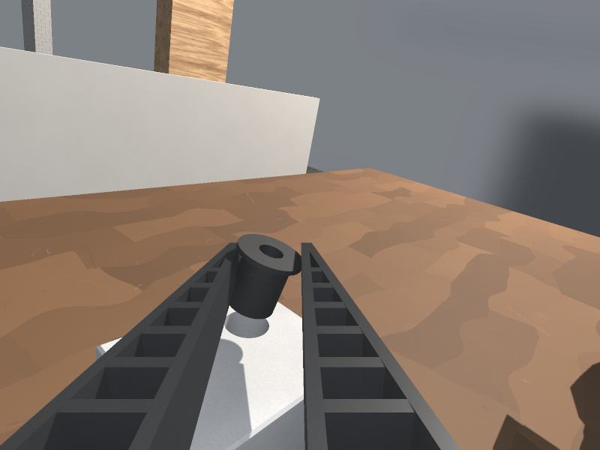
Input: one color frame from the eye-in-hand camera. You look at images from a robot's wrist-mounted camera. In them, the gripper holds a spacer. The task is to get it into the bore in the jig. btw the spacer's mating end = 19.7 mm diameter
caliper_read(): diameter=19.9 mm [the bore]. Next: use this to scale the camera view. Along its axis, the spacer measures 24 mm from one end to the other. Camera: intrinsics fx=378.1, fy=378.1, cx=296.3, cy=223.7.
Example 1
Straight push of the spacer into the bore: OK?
No. Swing the spacer's tail end 12 degrees to the left, pivoting on its lower end. Shift the spacer 9.6 mm further from the camera. Then slide it straight in.
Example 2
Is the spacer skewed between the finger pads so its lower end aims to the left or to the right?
left
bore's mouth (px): (246, 323)
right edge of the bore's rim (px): (269, 326)
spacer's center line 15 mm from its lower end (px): (263, 271)
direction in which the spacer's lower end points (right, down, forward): [-0.37, 0.87, 0.32]
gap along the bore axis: 16.8 mm
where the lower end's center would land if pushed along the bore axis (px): (244, 337)
